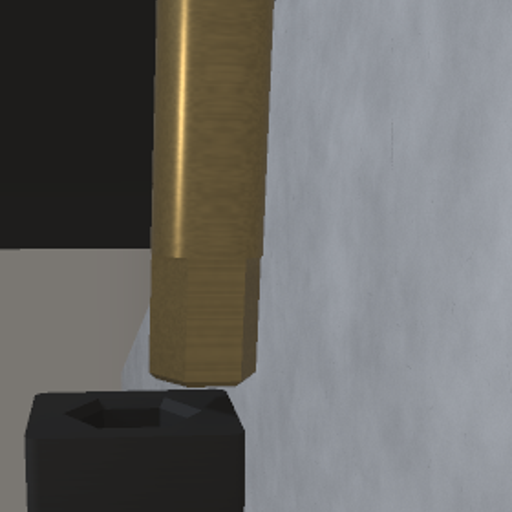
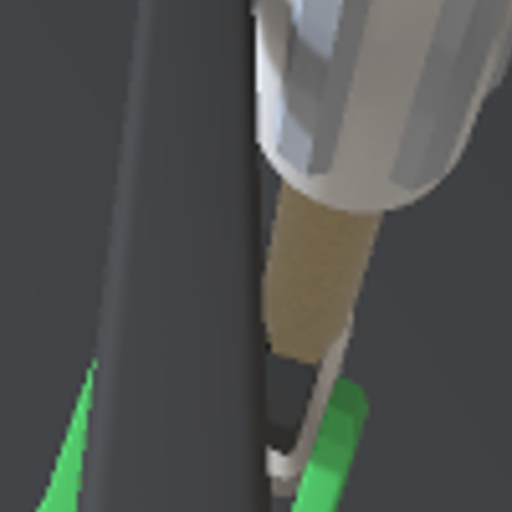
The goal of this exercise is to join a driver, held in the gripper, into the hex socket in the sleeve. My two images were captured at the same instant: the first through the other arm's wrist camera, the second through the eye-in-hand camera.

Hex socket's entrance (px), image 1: [132, 412]
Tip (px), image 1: [202, 378]
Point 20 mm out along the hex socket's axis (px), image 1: [128, 155]
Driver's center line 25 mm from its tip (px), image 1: [213, 55]
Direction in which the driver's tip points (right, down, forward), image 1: [-0.02, 0.98, 0.20]
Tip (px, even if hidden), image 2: [303, 315]
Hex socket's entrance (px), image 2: [244, 311]
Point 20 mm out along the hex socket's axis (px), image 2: [246, 250]
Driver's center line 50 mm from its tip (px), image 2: [344, 145]
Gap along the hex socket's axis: 2 mm
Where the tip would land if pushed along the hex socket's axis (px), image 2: [302, 322]
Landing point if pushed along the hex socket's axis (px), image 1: [202, 406]
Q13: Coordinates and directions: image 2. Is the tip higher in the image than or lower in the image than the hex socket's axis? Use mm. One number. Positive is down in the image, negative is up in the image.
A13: 1
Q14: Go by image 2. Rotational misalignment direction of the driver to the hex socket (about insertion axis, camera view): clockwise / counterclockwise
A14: counterclockwise
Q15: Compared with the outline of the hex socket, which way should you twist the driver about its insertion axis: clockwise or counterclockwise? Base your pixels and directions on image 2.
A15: Twist it clockwise.
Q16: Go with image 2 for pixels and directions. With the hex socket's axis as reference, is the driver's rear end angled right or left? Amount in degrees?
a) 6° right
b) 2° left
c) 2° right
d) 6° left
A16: c
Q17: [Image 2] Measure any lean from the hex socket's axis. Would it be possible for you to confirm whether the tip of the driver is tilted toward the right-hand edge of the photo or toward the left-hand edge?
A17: It is tilted toward the left-hand edge.
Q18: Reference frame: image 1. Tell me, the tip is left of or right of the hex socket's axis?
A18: Right
